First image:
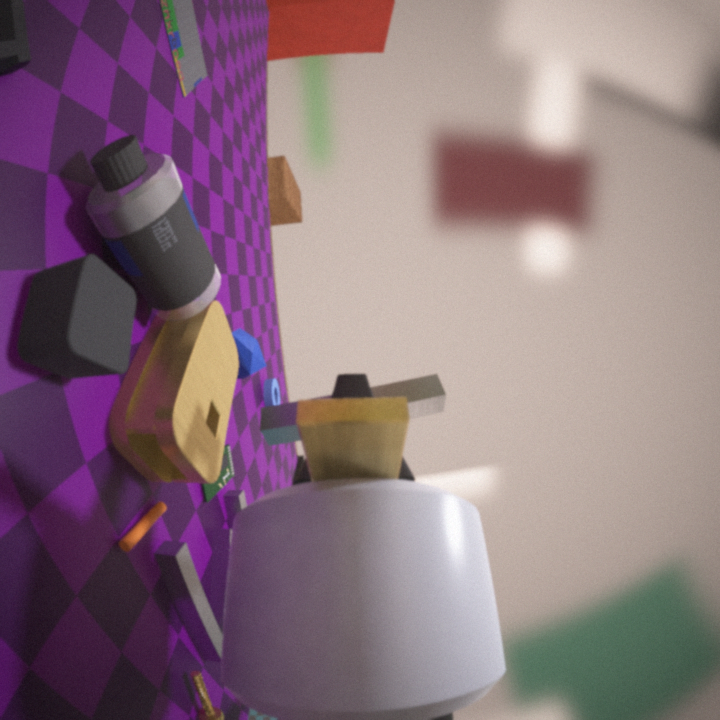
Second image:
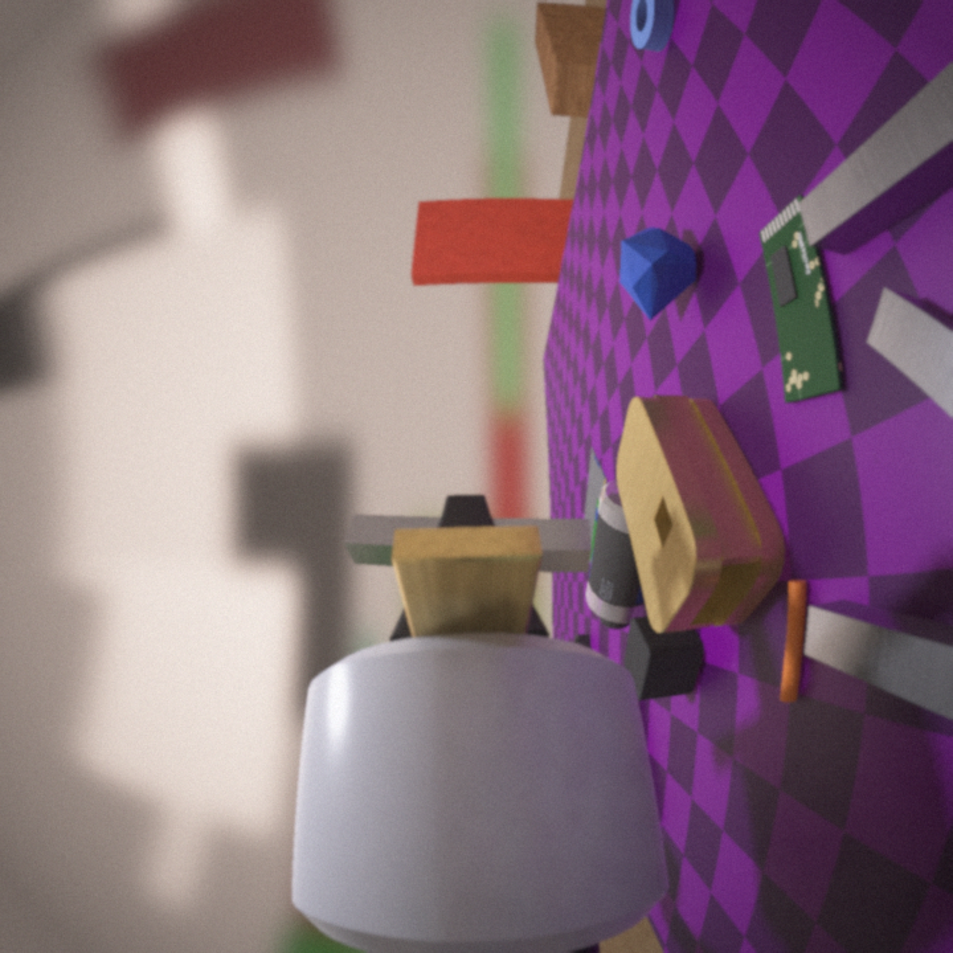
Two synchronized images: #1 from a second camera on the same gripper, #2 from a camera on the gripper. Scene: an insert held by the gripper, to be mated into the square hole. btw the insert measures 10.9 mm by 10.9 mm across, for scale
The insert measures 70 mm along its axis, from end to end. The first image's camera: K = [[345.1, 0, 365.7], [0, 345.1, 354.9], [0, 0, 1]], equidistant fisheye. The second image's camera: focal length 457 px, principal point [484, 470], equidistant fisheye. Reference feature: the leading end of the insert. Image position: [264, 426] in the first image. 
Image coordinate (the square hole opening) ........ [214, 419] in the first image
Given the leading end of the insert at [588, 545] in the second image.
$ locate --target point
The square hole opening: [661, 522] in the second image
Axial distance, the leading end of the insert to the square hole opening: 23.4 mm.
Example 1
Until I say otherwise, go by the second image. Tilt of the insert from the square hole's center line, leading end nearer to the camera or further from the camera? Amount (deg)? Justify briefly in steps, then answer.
If it were straight, the insert would be seen about 78° from end-on
It's seen about 84° from end-on
Its back end leans 84 - 78 = 6° further from the camera, so its leading end points nearer to the camera
So: nearer, 6°
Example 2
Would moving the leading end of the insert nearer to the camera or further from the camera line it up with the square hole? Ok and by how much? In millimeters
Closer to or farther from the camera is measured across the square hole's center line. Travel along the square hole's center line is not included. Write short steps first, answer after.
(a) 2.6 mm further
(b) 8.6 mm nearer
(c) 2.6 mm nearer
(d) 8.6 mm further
The second image: leading end at [588, 545], square hole at [661, 522]
The first image: leading end at [264, 426], square hole at [214, 419]
Let g be the gap along the axis, d the offset away from the second image's camera, and s the offset downward in the second image
s ≈ 6.1 mm
In the second image it looks 20.9 mm out along the axis: 0.93 g + 0.36 d - 0.01 s = 20.9
In the first image it looks 4.1 mm across the axis (down is positive): -0.96 d + 0.27 s = 4.1
Solving: g = 23.5 mm, d = -2.6 mm
So: a
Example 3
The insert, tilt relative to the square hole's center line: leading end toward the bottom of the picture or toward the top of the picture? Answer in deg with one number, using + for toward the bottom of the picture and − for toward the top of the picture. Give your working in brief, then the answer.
Leading end at [588, 545]
50 mm back along its center line: [416, 542]
If it were straight, that would be at [412, 547]
The difference has a component of 5.4 px toward the top of the picture
At about 3.44 px/mm, that's 5.4 / 3.44 = 1.6 mm
Its back end leans asin(1.6 / 50) = 2° that way, so its leading end points toward the bottom of the picture
So: 2
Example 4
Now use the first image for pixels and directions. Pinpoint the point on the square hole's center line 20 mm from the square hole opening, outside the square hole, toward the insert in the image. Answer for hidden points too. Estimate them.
[259, 416]
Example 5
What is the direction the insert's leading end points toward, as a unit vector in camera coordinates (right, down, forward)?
[-0.98, 0.19, -0.07]
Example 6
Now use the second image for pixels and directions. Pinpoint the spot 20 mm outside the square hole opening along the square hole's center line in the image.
[597, 524]
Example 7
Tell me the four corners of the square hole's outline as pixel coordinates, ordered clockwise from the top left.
[661, 494], [671, 524], [661, 549], [652, 519]
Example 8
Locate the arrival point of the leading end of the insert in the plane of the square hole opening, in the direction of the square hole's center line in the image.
[665, 542]
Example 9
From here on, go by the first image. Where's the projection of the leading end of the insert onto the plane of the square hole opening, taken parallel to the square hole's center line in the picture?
[210, 429]
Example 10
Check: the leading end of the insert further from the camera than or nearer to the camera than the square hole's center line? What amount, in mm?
nearer, 5.1 mm
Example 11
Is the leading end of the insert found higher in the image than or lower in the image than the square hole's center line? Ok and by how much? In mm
lower, 4.2 mm
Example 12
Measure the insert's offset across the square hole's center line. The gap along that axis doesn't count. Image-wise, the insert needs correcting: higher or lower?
Higher
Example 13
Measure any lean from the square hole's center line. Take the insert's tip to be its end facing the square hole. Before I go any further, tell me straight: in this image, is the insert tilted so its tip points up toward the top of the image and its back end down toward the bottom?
No
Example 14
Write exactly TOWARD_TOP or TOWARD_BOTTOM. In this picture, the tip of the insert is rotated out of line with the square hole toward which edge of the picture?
TOWARD_BOTTOM
